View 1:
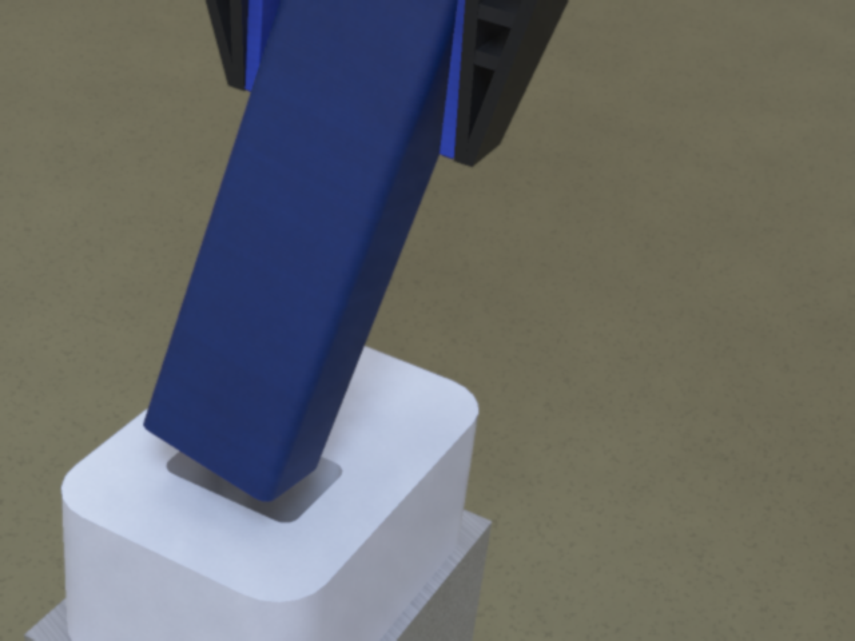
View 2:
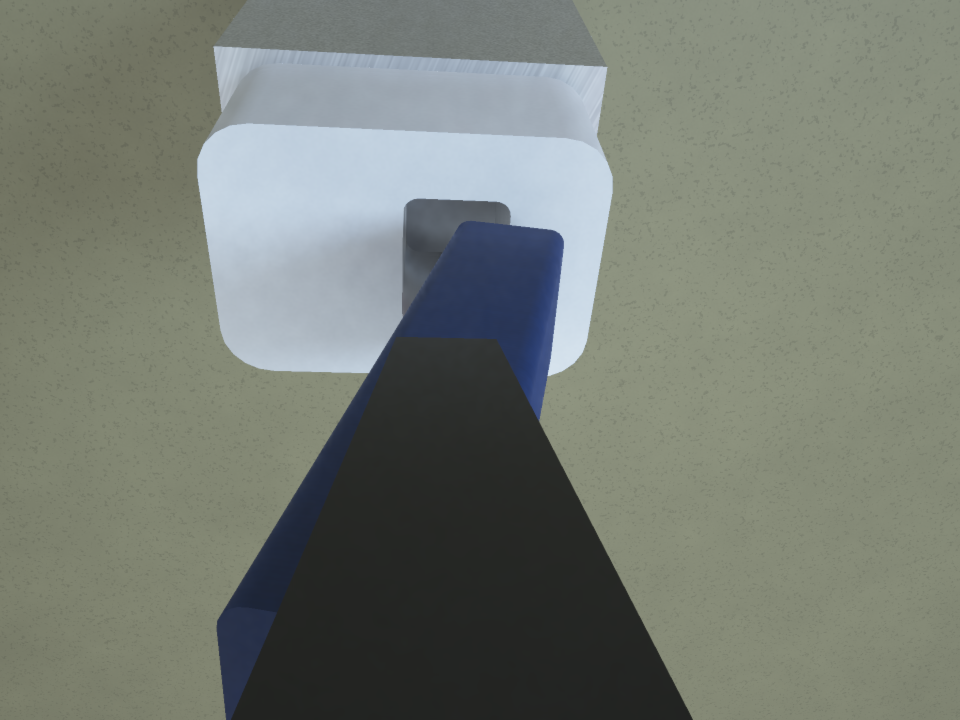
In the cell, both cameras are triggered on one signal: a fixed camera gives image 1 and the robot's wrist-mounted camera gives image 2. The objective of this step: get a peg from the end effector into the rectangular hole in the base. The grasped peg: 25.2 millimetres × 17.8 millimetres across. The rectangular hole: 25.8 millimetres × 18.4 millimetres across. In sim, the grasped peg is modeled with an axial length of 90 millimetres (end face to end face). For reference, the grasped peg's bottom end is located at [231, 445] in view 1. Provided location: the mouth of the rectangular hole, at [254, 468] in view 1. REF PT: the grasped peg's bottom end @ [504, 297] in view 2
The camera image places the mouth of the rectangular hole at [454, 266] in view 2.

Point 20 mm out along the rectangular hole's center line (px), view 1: [259, 371]
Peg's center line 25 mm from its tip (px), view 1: [278, 314]
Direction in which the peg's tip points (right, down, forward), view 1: [-0.34, 0.84, 0.43]
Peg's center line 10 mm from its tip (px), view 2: [496, 320]
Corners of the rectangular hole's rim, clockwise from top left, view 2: [403, 197], [512, 202], [500, 327], [401, 324]
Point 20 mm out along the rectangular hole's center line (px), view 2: [456, 330]
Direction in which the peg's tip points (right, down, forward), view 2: [0.16, -0.44, 0.89]
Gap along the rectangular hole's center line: 11 mm
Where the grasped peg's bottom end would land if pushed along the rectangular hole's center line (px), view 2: [500, 265]
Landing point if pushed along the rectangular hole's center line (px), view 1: [229, 495]
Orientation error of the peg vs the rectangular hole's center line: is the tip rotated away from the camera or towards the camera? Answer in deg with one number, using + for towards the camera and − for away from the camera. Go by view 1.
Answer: 5
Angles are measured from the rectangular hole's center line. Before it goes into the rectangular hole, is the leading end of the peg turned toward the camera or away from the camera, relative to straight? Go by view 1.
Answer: toward
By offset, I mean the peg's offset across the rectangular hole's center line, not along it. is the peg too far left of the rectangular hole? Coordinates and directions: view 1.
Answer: yes
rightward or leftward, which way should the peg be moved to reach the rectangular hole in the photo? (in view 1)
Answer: rightward
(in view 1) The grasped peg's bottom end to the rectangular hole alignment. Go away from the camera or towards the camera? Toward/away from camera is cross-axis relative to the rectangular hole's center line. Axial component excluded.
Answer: Away
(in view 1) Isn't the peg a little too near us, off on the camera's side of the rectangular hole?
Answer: Yes
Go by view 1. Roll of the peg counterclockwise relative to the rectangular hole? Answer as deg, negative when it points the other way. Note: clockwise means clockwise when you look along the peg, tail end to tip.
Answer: 0
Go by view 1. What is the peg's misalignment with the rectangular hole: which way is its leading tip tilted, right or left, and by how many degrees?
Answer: Left, 15 degrees
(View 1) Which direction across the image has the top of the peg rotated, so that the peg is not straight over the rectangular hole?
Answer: Right
